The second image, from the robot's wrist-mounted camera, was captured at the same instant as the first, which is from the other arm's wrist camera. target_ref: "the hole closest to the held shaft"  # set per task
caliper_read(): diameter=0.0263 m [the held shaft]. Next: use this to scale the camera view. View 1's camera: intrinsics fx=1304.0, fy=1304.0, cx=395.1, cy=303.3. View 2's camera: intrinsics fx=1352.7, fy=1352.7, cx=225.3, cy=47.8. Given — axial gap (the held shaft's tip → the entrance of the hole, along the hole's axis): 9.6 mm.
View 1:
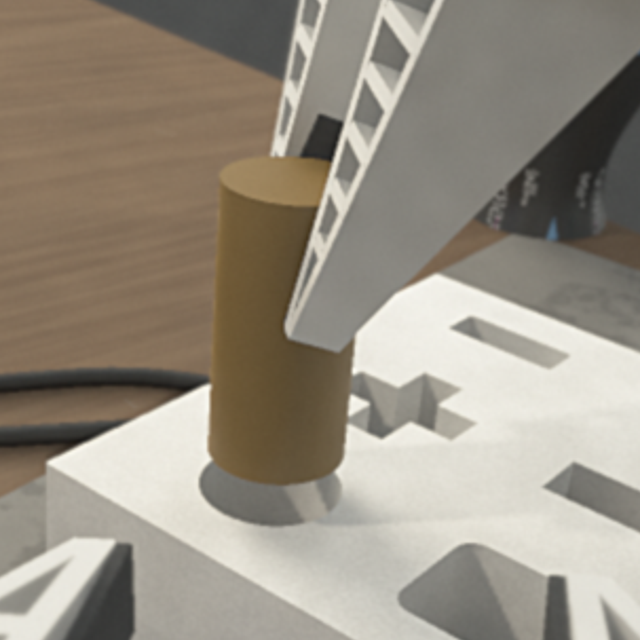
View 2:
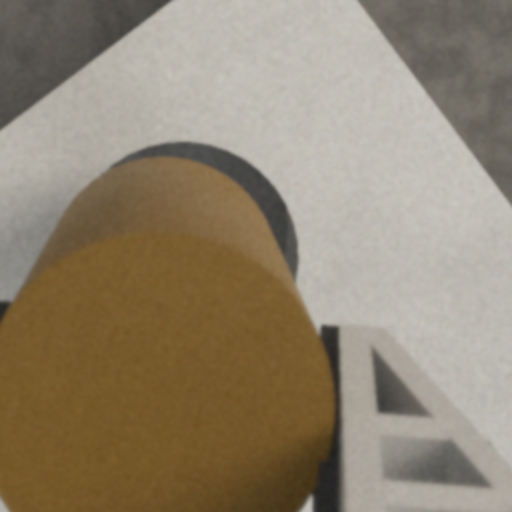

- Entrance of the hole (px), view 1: (270, 484)
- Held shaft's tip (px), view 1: (276, 448)
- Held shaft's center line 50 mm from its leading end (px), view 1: (294, 201)
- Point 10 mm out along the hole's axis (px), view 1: (274, 440)
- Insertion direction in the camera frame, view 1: [-0.12, 0.90, 0.42]
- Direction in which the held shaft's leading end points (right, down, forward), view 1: [-0.10, 0.91, 0.40]
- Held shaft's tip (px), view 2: (162, 272)
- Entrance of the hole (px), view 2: (182, 257)
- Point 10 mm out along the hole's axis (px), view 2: (180, 274)
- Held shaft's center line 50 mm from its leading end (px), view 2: (157, 394)
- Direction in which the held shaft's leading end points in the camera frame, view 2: [-0.04, -0.02, 1.00]
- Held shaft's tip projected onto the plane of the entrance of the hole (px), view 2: (165, 256)
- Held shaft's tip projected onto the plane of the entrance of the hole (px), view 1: (272, 490)
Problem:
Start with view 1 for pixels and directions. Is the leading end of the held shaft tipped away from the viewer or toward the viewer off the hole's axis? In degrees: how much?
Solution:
Toward, 1.1 degrees
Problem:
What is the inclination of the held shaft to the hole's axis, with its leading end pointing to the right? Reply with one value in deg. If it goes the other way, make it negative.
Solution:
+1.0
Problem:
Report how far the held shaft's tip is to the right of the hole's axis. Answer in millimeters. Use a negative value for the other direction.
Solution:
0
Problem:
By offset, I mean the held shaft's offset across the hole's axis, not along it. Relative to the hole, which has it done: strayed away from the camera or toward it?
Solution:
toward
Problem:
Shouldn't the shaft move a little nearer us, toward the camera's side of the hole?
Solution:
No
